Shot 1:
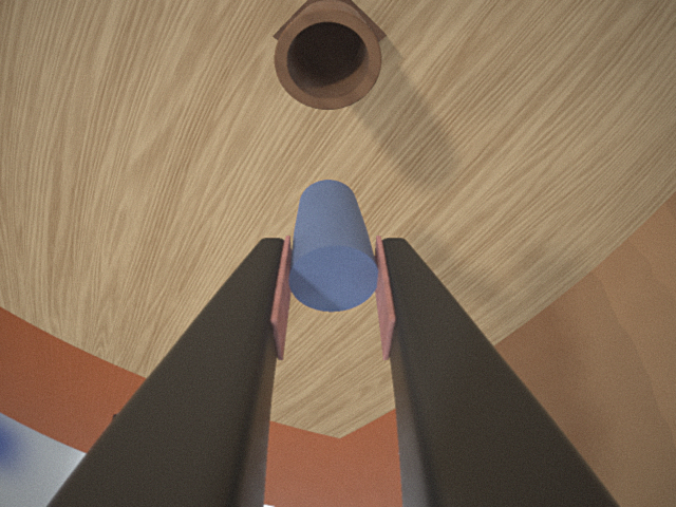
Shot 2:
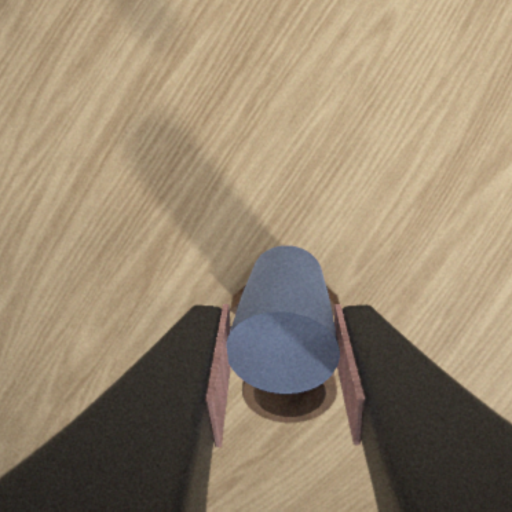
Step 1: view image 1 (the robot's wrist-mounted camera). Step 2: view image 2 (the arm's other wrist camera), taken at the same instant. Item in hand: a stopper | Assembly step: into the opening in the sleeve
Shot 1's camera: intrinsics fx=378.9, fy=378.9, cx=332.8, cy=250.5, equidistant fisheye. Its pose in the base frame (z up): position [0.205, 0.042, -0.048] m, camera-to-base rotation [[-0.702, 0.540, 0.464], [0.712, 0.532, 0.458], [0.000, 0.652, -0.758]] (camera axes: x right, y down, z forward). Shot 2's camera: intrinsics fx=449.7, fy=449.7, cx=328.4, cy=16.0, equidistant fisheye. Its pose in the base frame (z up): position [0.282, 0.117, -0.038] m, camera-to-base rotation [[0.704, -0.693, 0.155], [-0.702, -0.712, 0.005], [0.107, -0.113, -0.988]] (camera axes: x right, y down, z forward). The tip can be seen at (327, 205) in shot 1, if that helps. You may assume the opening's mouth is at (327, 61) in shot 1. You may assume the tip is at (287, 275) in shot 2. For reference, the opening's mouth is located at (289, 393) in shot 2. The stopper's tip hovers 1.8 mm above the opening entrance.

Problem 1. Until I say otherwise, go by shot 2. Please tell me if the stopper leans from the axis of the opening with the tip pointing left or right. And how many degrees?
Right, 3 degrees

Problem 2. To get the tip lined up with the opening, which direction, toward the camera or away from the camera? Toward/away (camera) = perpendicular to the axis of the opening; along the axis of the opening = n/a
Away

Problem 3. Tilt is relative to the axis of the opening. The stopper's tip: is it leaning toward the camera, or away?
toward
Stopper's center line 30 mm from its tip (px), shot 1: (333, 278)
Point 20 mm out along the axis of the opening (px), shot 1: (326, 82)
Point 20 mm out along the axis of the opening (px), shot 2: (293, 444)
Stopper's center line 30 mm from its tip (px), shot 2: (282, 351)
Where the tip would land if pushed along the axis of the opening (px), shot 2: (287, 272)
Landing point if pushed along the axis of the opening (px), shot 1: (328, 201)
